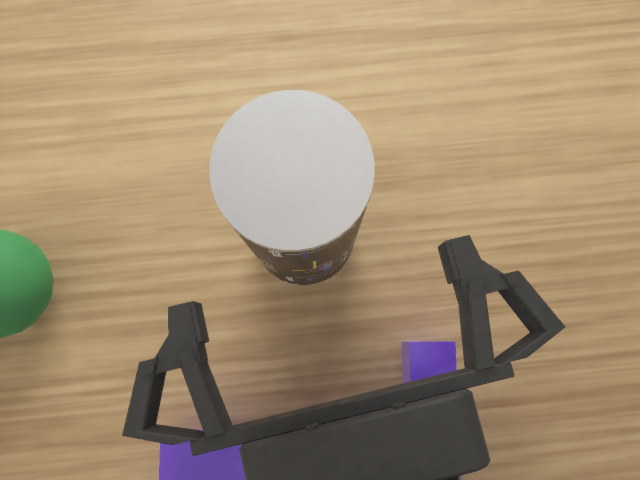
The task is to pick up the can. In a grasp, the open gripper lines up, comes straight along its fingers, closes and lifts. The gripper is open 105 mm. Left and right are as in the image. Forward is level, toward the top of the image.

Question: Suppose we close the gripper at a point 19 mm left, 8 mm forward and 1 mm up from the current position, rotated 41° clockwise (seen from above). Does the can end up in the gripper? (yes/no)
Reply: no
